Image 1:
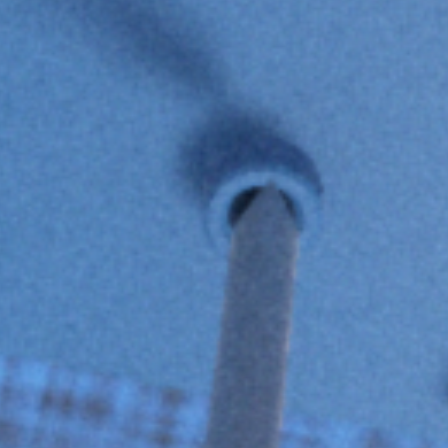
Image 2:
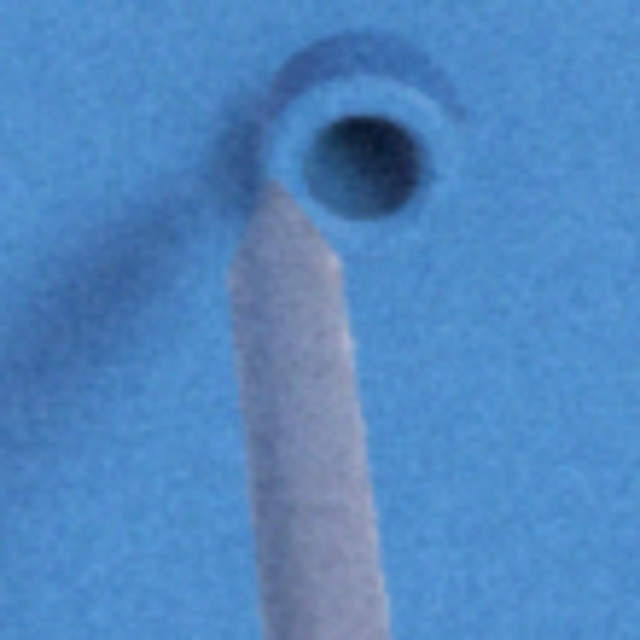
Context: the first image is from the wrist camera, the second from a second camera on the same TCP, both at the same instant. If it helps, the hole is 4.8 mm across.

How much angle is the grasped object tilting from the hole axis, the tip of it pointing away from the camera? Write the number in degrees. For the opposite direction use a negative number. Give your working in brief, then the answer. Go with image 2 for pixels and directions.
Tip at x=273, y=185
20 mm back along its center line: x=308, y=479
If it were straight, that would be at x=277, y=451
The difference has a component of 29.1 px farther from the camera
At about 23.56 px/mm, that's 29.1 / 23.56 = 1.2 mm
Its back end leans asin(1.2 / 20) = 3° that way, so its tip points closer to the camera
So: -3
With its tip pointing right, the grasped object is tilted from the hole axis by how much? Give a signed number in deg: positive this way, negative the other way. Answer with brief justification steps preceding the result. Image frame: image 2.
Tip at x=273, y=185
20 mm back along its center line: x=308, y=479
If it were straight, that would be at x=277, y=451
The difference has a component of 29.8 px right
At about 27.56 px/mm, that's 29.8 / 27.56 = 1.1 mm
Its back end leans asin(1.1 / 20) = 3° that way, so its tip points left
So: -3
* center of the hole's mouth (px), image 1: x=261, y=219
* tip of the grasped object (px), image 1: x=271, y=184
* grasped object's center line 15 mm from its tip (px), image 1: x=257, y=310
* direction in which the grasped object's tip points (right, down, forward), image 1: [0.12, -0.67, 0.73]
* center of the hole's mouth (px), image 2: x=362, y=175
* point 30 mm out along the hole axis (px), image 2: x=383, y=590
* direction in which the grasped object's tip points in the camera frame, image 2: [-0.08, -0.68, 0.73]
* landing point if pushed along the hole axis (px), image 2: x=273, y=167
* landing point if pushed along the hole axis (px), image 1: x=271, y=174
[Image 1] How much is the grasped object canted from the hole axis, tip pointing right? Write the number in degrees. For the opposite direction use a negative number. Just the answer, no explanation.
4
